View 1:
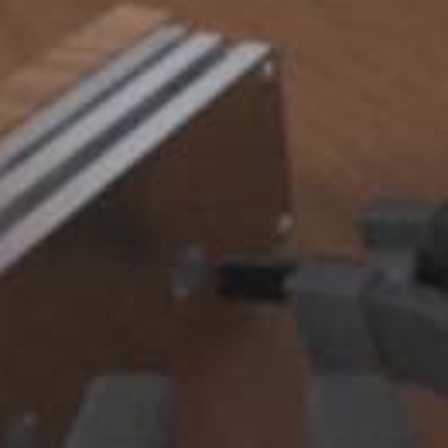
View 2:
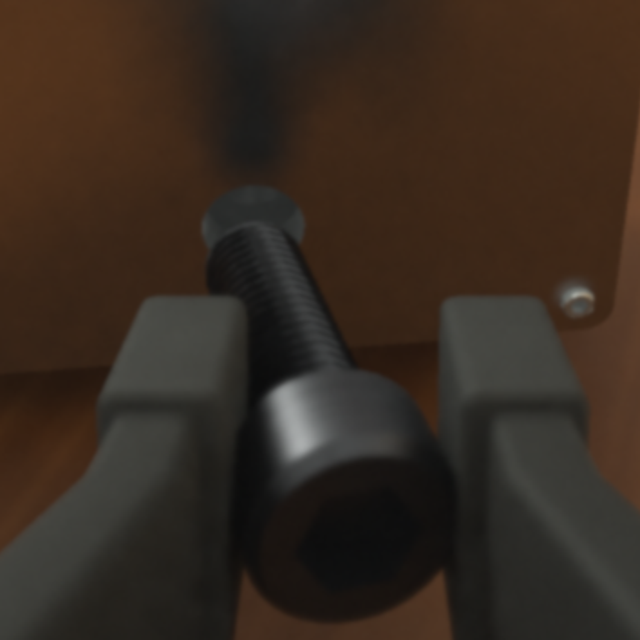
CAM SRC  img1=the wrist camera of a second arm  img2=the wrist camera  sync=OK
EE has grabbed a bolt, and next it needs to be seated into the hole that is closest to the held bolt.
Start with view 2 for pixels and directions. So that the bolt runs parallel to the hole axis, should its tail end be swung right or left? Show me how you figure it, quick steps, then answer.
Tip at [252, 264]
30 mm back along its center line: [306, 403]
If it were straight, that would be at [260, 453]
The difference has a component of 47.8 px right
At about 10.41 px/mm, that's 47.8 / 10.41 = 4.6 mm
Its tail end leans asin(4.6 / 30) = 9° that way, so its tip points left
Final answer: Left

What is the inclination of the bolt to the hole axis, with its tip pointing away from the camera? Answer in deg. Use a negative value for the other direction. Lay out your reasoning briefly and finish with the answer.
Tip at [252, 264]
30 mm back along its center line: [306, 403]
If it were straight, that would be at [260, 453]
The difference has a component of 40.1 px toward the camera
At about 7.52 px/mm, that's 40.1 / 7.52 = 5.3 mm
Its tail end leans asin(5.3 / 30) = 10° that way, so its tip points away from the camera
Final answer: 10

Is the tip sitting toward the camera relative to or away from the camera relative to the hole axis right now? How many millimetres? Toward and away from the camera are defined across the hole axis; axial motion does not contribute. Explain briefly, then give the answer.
View 2: tip at [252, 264], hole at [253, 228]
View 1: tip at [226, 275], hole at [187, 271]
Let g be the gap along the axis, d the offset away from view 2's camera, and s the offset to the right in view 2
s ≈ -0.3 mm
In view 2 it looks 4.3 mm out along the axis: 0.58 g + 0.81 d = 4.3
In view 1 it looks 9.1 mm out along the axis: 0.85 g + 0.39 d + 0.36 s = 9.1
Solving: g = 12.5 mm, d = -3.6 mm
Final answer: Toward, 3.6 mm

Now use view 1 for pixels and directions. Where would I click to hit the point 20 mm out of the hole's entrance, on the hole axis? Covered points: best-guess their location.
[253, 295]

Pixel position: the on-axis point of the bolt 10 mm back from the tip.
[262, 278]

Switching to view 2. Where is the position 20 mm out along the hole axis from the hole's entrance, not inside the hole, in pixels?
[257, 329]

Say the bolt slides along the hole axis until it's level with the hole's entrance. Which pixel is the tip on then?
[250, 205]

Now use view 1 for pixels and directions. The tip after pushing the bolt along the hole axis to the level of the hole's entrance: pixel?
[185, 260]
